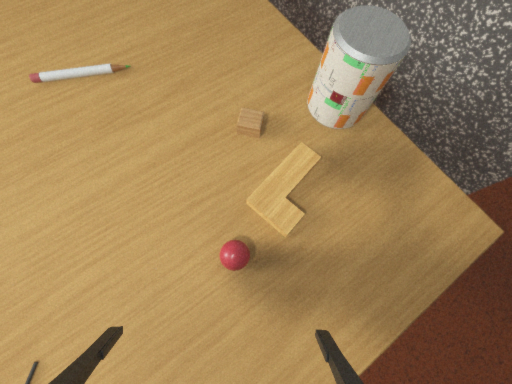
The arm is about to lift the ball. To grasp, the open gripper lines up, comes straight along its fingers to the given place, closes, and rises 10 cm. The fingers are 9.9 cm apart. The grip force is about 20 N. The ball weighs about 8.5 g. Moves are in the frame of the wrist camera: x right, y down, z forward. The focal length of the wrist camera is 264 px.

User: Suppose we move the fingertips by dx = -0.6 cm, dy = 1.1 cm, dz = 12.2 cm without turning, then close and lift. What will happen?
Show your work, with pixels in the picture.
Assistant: Open fingertips: [180, 275] and [281, 277]
Their height above the table: 0.9 cm
Way in: clear.
Between the pads: nothing. They close 0.4 cm to the side of it.
Answer: The fingers miss it, and close on air.

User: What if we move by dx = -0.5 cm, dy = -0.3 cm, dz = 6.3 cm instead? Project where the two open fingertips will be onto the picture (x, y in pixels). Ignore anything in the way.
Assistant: [158, 281] and [289, 284]

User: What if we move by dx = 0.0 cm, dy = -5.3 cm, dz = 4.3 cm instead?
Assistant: [155, 217] and [301, 222]

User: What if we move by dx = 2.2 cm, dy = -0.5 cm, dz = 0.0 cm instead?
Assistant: [165, 319] and [356, 323]

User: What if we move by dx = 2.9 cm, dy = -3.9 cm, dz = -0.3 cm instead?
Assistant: [178, 254] and [372, 260]
